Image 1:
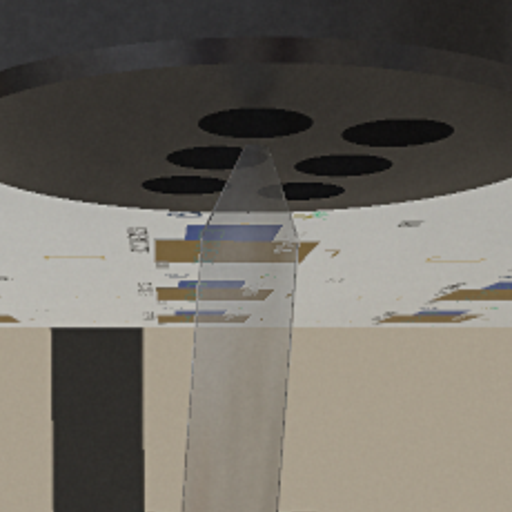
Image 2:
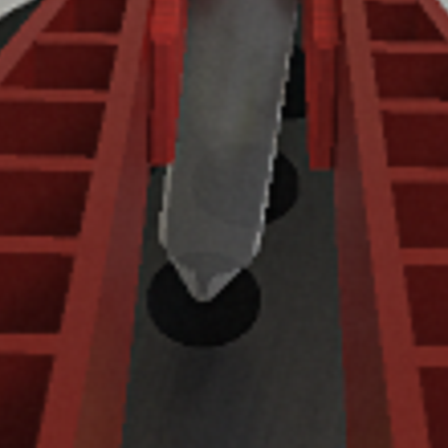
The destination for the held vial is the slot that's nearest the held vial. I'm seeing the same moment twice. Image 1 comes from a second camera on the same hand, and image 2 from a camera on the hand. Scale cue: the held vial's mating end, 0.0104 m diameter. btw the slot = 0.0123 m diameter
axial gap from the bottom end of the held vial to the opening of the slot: 2.7 mm
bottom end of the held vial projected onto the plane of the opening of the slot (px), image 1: [256, 121]
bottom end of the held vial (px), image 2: [202, 290]
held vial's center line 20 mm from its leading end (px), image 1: [242, 338]
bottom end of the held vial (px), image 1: [256, 147]
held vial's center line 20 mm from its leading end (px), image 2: [219, 163]

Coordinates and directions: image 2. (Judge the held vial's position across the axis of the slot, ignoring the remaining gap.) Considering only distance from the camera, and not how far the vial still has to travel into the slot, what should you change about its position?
Move it farther from the camera

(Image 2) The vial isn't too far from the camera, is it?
No, it isn't.

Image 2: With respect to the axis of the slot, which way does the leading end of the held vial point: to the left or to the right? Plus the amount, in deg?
5° left
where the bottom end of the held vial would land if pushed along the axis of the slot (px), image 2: [202, 306]
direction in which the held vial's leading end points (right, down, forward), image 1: [0.07, -1.00, -0.03]

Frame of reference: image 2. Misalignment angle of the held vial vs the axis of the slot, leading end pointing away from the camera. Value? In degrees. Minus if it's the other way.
0
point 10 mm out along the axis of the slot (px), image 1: [256, 219]
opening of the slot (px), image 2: [203, 298]
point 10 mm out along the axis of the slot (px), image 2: [204, 237]
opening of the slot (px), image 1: [255, 123]
